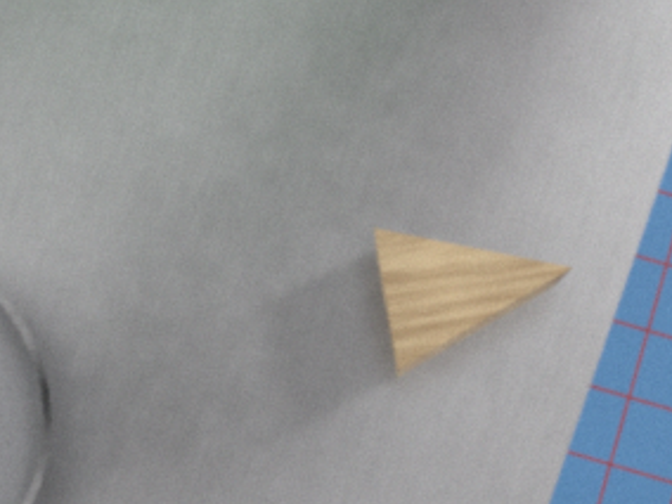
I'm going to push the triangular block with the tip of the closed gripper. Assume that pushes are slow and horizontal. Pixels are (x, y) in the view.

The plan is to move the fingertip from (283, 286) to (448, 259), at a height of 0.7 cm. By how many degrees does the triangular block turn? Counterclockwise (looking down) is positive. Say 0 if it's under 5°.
-52
